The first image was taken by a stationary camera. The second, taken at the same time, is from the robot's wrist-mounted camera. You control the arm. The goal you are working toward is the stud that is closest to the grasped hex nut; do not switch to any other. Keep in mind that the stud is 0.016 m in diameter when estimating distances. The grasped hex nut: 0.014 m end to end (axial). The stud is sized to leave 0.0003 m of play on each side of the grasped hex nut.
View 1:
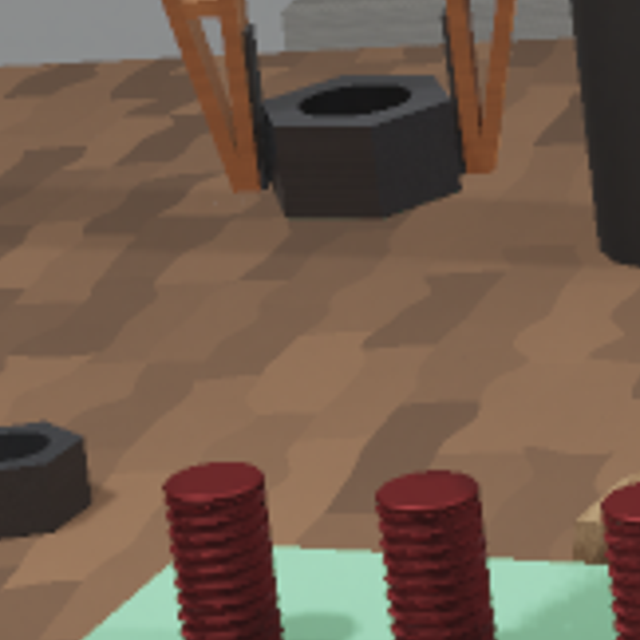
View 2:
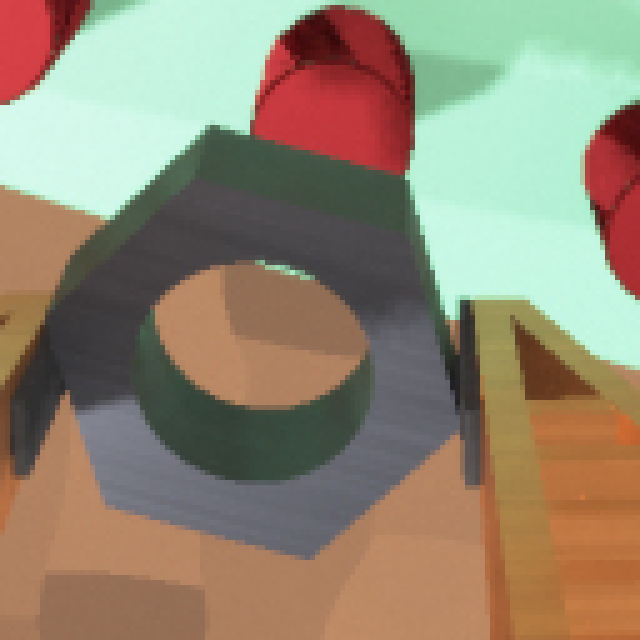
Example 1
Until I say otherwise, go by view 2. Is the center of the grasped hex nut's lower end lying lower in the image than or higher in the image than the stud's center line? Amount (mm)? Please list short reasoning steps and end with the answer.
Leading end at (264, 306), stud at (331, 139)
Gap along the axis ≈ 45.1 mm
Pushed straight on, it lands at (294, 156)
Its miss has a component of 17.0 px down in the image
Scale that way ≈ 10.3 px/mm
Offset = 17.0 / 10.3 = 1.7 mm
=> Lower, 1.7 mm
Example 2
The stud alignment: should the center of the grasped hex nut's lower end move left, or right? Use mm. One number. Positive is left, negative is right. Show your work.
Leading end at (264, 306), stud at (331, 139)
Gap along the axis ≈ 45.1 mm
Pushed straight on, it lands at (294, 156)
Its miss has a component of 37.5 px left
Scale that way ≈ 10.73 px/mm
Offset = 37.5 / 10.73 = 3.5 mm
=> -3.5
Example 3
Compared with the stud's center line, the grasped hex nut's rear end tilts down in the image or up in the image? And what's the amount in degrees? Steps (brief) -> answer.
Leading end at (264, 306)
10 mm back along its center line: (256, 356)
If it were straight, that would be at (256, 351)
The difference has a component of 5.0 px down in the image
At about 13.3 px/mm, that's 5.0 / 13.3 = 0.4 mm
Its rear end leans asin(0.4 / 10) = 2° that way, so its leading end points up in the image
=> Down, 2 deg
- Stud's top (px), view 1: (426, 488)
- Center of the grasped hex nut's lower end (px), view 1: (366, 191)
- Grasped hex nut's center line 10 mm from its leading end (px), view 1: (358, 124)
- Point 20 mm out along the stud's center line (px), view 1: (411, 354)
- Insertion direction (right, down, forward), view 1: [0.12, 0.99, 0.08]
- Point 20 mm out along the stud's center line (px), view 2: (323, 196)
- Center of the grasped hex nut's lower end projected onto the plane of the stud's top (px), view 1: (401, 493)
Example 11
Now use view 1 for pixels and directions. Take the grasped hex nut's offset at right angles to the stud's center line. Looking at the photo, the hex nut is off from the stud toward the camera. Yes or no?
Yes
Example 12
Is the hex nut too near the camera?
Yes
